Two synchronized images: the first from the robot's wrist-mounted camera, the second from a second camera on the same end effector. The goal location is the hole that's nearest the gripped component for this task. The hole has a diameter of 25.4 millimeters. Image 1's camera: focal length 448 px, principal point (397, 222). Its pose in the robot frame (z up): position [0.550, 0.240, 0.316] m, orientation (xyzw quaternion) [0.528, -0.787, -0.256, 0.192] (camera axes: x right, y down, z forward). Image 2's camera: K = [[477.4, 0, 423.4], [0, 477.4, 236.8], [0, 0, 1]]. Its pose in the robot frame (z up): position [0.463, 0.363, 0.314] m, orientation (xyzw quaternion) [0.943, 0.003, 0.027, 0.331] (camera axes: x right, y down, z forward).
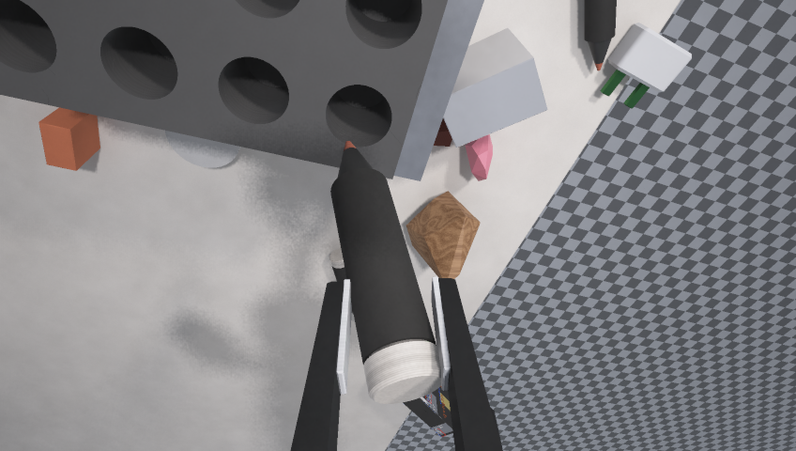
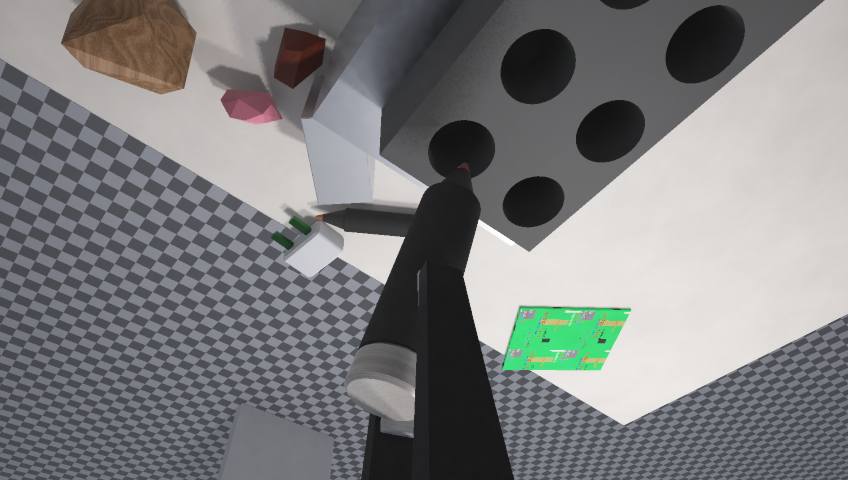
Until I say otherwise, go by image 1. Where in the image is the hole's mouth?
(358, 117)
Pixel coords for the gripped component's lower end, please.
(348, 142)
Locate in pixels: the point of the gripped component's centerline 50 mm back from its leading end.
(375, 256)
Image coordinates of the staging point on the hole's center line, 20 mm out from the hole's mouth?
(356, 141)
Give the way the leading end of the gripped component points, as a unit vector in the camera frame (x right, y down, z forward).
[-0.23, -0.76, 0.60]
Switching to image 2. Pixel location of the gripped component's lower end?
(465, 164)
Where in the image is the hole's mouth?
(461, 151)
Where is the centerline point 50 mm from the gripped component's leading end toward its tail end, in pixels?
(429, 268)
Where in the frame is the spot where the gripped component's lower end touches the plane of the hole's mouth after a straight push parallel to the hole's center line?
(460, 142)
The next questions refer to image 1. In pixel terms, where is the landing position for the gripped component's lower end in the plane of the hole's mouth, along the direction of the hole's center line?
(350, 122)
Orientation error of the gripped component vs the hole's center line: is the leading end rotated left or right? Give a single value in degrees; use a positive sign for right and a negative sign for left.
-14
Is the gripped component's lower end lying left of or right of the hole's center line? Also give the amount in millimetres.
Left, 3 mm
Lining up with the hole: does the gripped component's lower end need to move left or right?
Right
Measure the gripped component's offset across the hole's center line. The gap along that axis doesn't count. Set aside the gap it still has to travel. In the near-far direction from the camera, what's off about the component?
It's too far from the camera.
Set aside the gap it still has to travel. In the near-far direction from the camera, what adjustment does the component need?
Move it nearer the camera.
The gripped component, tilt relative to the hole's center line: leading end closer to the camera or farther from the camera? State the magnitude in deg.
Closer, 12°
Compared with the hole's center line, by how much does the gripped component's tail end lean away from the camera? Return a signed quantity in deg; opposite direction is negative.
+12
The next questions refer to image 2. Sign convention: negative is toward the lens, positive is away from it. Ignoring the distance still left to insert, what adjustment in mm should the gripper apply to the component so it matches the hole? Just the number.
4
